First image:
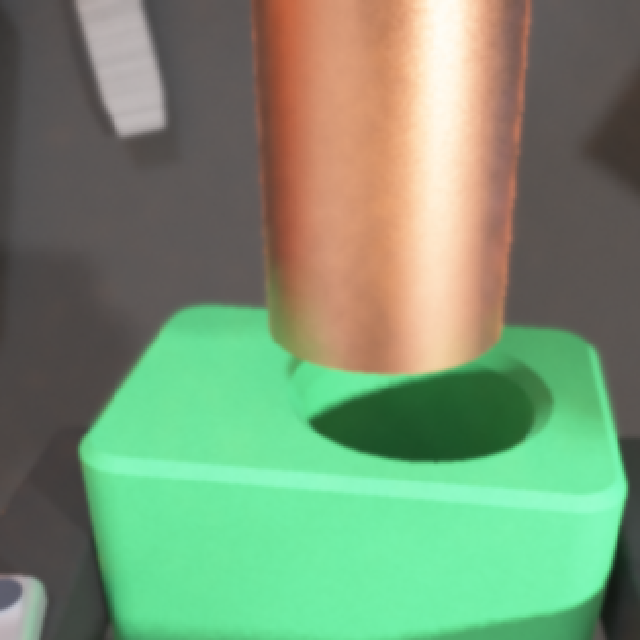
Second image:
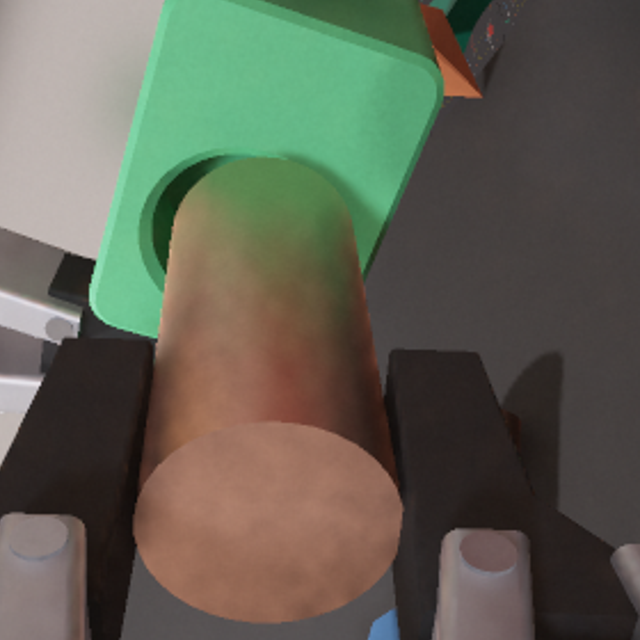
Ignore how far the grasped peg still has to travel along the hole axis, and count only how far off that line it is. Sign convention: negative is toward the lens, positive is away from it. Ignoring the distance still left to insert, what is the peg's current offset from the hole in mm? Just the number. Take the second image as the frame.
-3.6

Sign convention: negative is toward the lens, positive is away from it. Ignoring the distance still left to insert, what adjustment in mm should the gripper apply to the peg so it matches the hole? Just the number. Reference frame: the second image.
3.6

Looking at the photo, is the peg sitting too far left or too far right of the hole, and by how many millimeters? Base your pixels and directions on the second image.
Too far right, 3.4 mm

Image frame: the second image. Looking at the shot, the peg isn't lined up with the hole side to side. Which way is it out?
Right

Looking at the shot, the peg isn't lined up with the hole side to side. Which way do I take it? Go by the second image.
Left

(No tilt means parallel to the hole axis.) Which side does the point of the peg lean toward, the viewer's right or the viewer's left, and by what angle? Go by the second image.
The viewer's left, 2°
